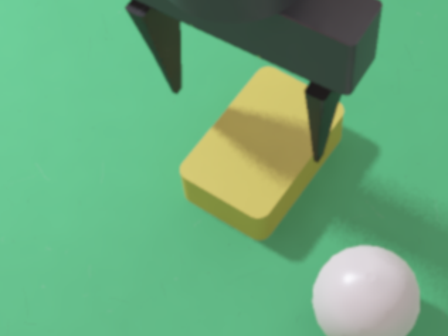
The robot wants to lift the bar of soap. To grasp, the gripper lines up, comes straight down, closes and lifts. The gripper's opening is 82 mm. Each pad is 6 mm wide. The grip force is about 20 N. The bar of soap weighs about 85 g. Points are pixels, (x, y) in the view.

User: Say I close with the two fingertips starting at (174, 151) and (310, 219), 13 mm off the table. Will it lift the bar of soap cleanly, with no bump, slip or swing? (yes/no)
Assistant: yes
